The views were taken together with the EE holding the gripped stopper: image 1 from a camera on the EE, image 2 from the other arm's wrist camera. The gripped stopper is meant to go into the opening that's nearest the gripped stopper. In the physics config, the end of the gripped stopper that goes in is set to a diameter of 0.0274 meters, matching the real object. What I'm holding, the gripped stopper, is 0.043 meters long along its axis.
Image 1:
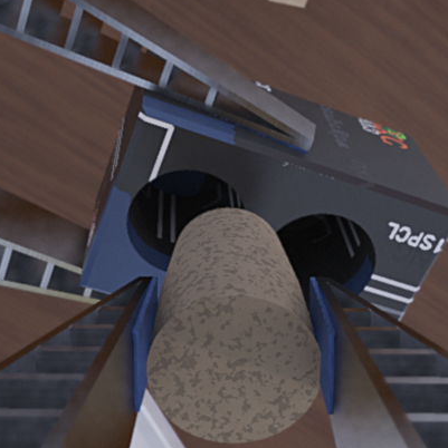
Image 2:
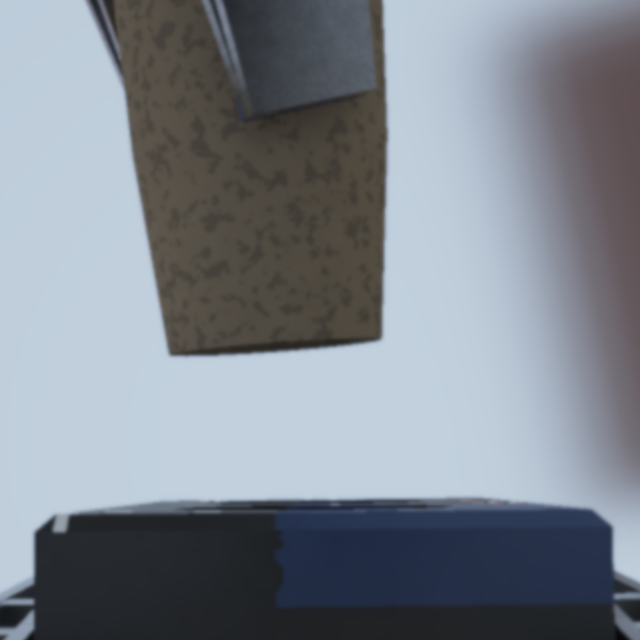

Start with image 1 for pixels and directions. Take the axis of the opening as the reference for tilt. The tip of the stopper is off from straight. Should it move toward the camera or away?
toward

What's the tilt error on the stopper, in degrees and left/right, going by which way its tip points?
1.7° right

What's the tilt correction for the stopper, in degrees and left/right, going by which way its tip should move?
1.7° left

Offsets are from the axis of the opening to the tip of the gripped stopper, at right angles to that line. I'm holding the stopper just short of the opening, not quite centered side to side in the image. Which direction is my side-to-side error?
Rightward.

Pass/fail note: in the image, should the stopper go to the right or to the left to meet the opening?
To the left

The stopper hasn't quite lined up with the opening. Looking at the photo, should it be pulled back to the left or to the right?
It should be pulled back to the left.
